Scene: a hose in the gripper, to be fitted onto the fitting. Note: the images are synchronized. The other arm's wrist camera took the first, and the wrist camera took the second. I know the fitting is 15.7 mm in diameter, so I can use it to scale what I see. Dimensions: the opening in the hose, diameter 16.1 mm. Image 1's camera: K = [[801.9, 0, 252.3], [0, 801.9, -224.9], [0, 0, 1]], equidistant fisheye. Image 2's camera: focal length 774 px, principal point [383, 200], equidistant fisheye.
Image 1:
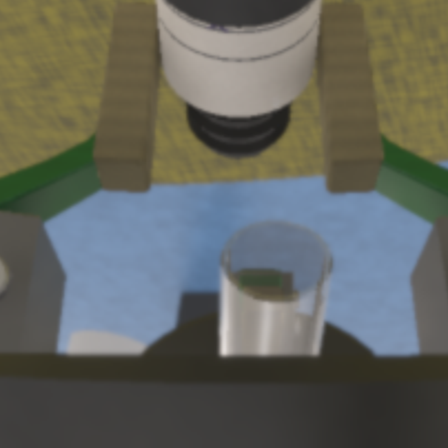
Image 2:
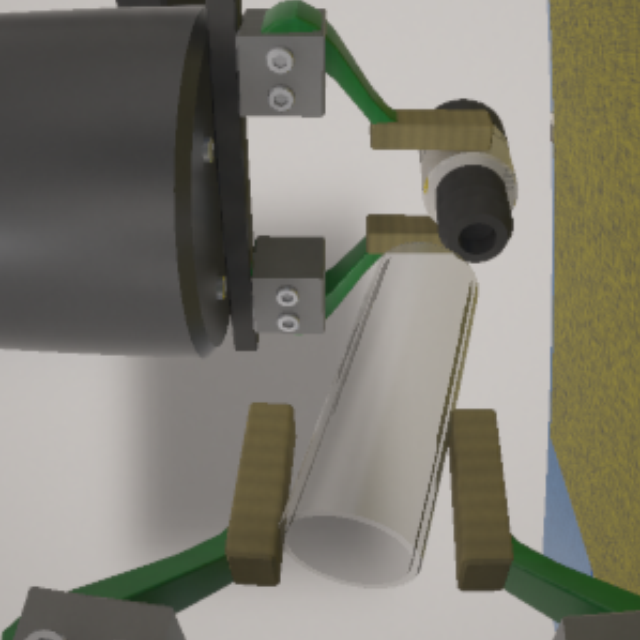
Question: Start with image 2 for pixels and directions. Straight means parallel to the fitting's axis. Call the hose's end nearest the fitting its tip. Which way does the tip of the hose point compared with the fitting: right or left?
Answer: Right
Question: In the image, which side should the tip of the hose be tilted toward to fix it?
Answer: Left
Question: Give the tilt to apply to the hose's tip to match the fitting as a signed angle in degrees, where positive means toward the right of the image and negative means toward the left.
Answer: -11.9°
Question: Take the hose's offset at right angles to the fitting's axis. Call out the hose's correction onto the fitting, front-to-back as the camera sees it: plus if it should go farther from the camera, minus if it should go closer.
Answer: +8.3 mm
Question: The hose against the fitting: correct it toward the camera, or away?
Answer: away
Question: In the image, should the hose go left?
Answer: No
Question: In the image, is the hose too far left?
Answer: Yes
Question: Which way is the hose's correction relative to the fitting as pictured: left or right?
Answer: Right
